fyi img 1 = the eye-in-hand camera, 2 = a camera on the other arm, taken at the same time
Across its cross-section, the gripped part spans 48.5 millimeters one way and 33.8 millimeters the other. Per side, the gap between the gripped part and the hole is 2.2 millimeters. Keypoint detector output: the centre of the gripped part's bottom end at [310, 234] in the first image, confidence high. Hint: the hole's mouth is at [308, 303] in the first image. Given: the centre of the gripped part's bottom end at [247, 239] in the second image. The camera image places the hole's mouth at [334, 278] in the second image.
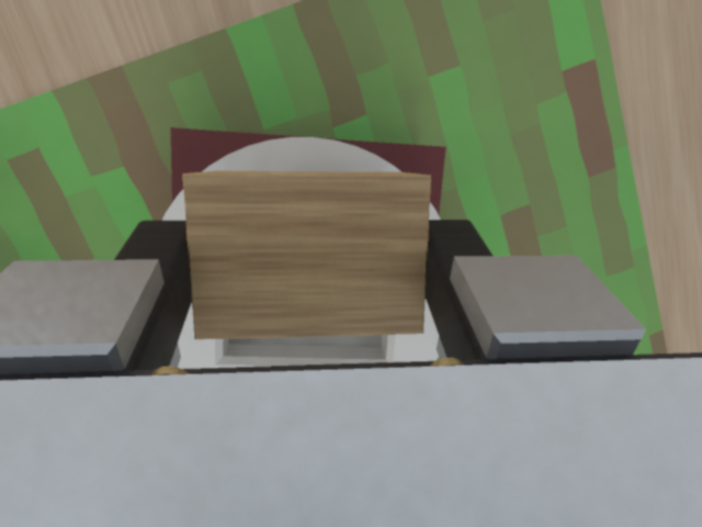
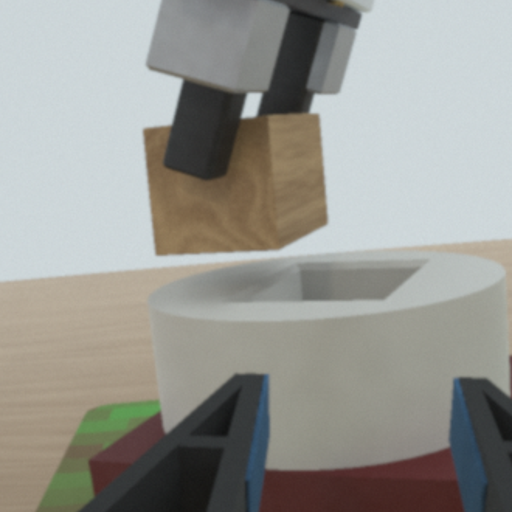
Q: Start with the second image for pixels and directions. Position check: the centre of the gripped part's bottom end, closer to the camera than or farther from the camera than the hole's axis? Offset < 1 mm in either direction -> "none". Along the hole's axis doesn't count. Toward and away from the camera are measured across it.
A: Farther
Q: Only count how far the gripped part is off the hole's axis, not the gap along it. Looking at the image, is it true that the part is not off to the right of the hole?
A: Yes
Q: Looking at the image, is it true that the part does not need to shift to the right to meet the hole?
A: No
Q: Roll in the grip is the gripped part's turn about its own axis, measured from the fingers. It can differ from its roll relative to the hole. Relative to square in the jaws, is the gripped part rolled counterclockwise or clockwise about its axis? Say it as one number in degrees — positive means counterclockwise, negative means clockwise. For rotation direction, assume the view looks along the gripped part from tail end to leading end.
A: 0
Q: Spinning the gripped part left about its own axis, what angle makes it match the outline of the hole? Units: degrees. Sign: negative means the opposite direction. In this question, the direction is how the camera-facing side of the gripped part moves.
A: 3
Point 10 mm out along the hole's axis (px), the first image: [308, 314]
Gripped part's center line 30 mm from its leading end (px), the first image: [310, 256]
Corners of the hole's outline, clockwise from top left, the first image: [221, 239], [396, 247], [387, 362], [221, 359]
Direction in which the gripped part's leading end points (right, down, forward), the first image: [-0.09, -0.22, 0.97]
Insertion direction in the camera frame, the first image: [-0.09, -0.22, 0.97]
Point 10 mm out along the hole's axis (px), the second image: [331, 242]
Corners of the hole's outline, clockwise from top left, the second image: [229, 300], [299, 263], [423, 260], [378, 298]
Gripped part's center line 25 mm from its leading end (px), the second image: [239, 148]
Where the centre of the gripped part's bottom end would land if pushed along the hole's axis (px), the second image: [251, 281]
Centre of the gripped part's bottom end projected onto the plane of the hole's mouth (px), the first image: [310, 227]
